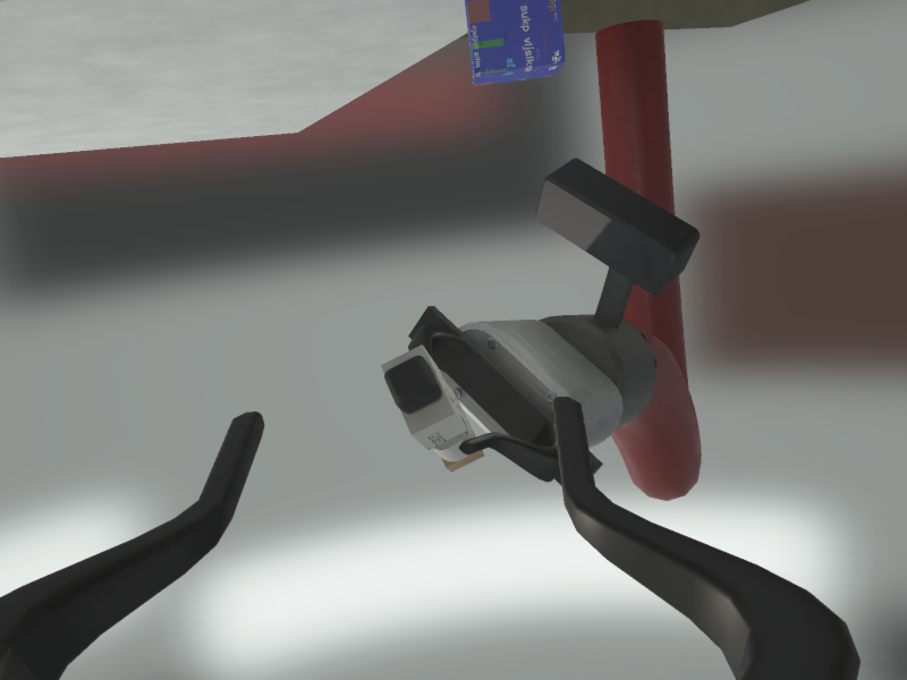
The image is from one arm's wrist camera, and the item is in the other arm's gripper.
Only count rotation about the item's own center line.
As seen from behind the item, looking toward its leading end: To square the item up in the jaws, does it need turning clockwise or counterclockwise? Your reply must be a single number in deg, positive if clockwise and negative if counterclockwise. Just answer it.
+18.8
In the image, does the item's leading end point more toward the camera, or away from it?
toward
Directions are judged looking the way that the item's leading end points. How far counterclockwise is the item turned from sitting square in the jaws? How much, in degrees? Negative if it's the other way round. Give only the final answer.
+18.8
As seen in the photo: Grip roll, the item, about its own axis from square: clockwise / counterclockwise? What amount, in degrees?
18.8° clockwise
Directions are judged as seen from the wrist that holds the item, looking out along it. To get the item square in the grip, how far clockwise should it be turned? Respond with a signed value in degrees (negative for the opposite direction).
+18.8
